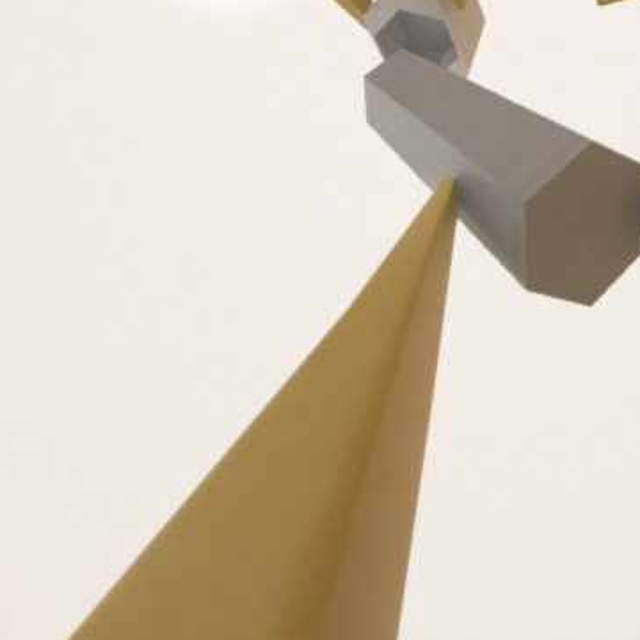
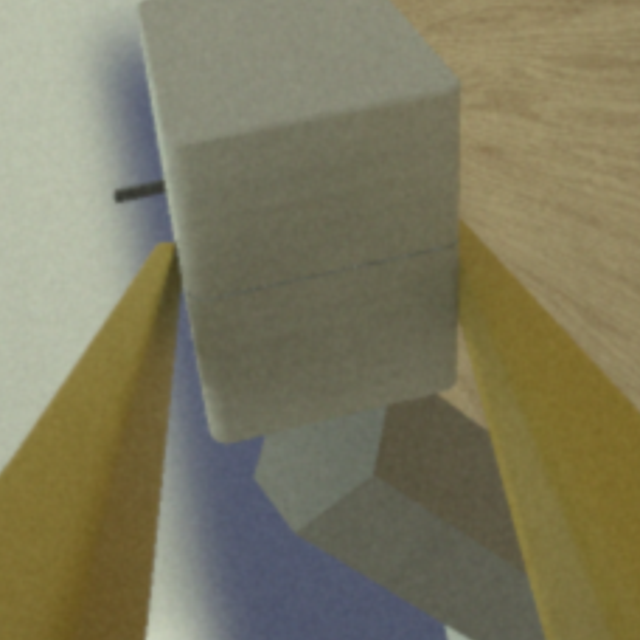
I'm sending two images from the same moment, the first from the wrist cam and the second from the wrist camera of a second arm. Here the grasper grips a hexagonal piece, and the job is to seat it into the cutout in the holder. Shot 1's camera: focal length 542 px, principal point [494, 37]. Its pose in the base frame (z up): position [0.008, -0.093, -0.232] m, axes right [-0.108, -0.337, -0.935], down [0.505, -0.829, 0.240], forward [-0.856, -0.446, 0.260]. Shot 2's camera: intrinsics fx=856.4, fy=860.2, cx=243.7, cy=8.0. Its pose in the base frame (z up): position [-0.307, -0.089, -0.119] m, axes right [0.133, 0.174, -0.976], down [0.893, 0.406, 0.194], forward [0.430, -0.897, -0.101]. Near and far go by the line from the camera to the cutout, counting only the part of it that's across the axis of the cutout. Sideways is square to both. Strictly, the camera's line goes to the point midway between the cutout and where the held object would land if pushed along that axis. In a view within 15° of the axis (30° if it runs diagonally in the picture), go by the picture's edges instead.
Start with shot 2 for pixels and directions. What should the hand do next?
Swing the hexagonal piece's tail end 42° to the left, pivoting on its tip. Turn it 21° anticlockwise, as seen from its tail end. Shift the hexagonal piece 2 mm to the left and 4 mm toward the viewer. Then guide it straight in.
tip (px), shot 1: [404, 93]
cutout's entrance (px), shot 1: [416, 47]
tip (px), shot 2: [322, 422]
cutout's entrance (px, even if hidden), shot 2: [303, 309]
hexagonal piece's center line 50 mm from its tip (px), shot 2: [497, 539]
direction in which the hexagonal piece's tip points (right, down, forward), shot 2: [-0.74, -0.61, -0.29]
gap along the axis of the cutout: 32 mm
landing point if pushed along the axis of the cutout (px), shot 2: [311, 293]
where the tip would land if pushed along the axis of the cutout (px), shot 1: [423, 51]
